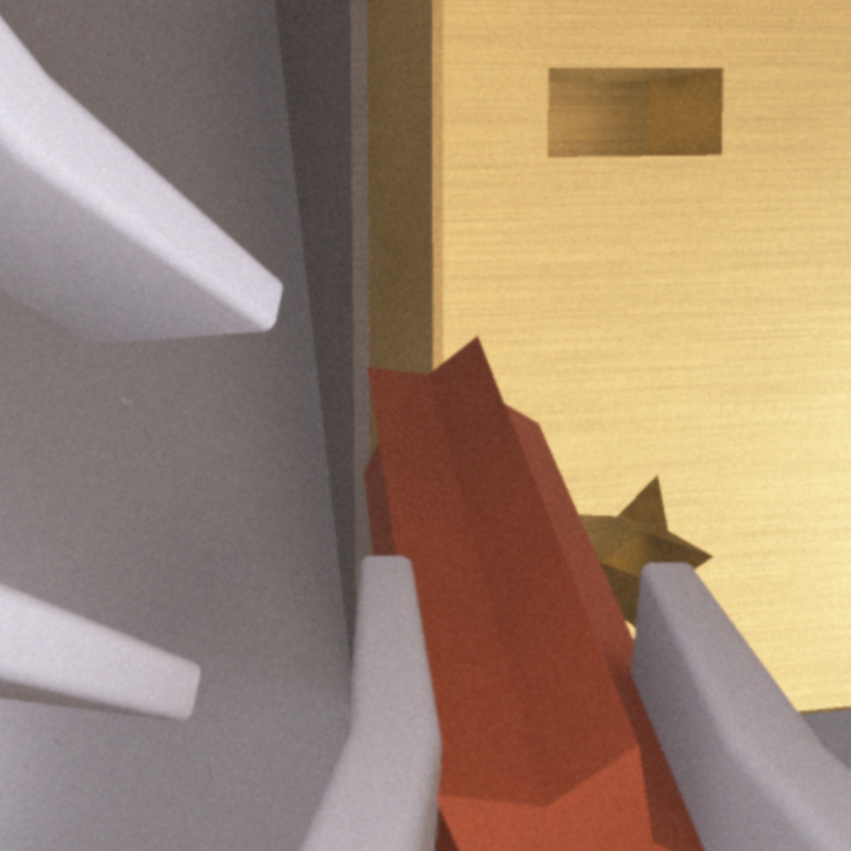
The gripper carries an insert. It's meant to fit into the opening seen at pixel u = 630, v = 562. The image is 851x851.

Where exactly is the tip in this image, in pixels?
(442, 421)

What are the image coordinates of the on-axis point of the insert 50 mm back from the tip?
(496, 619)

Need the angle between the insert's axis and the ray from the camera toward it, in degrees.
21 degrees

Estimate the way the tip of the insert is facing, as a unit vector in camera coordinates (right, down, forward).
[0.07, -0.34, 0.94]

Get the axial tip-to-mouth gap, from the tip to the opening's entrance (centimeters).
1.58 cm

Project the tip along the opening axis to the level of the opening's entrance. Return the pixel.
(393, 407)

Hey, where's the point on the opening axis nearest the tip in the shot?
(696, 588)

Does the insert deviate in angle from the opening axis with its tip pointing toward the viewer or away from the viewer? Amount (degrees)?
Away, 11 degrees

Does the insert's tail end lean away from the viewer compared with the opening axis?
No

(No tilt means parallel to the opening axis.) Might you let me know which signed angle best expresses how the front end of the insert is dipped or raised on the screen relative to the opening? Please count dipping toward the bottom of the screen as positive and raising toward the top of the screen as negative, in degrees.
-18°

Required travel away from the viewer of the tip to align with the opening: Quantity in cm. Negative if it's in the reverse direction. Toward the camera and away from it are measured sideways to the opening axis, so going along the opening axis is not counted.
3.87

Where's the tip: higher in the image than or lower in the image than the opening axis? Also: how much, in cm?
Higher, 0.88 cm
